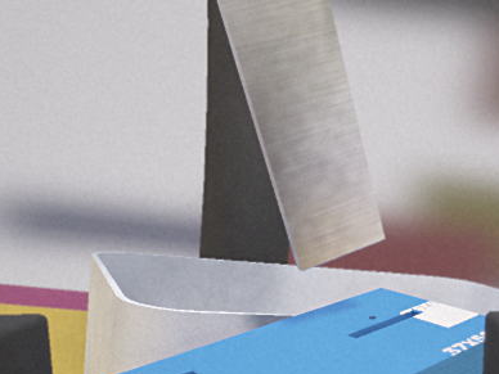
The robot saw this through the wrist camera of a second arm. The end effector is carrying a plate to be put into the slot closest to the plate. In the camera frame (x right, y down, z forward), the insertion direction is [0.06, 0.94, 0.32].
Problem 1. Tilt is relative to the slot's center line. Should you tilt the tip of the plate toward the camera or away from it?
toward

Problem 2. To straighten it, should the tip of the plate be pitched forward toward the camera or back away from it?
The tip should be pitched forward toward the camera.

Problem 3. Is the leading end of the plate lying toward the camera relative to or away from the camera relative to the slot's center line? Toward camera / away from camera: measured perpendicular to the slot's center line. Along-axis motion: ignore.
Toward

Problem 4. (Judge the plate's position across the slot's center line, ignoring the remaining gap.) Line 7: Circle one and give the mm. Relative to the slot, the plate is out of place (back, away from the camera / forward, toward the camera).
Forward, toward the camera, 5 mm

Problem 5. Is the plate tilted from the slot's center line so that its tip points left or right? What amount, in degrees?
10 deg right

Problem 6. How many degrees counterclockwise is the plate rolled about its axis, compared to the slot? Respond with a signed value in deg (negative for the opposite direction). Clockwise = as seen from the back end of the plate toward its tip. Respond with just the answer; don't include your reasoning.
-16

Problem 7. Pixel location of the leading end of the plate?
(342, 254)

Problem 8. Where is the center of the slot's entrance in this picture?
(385, 322)

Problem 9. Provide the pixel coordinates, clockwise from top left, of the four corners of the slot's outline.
(345, 333), (411, 309), (422, 312), (356, 337)

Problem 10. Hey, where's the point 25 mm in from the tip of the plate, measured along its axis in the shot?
(318, 163)

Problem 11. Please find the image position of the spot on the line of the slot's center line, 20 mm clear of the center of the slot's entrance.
(382, 255)

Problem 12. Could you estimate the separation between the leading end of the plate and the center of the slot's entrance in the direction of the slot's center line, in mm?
22

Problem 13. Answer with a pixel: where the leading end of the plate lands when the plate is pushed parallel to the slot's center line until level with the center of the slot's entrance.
(347, 330)
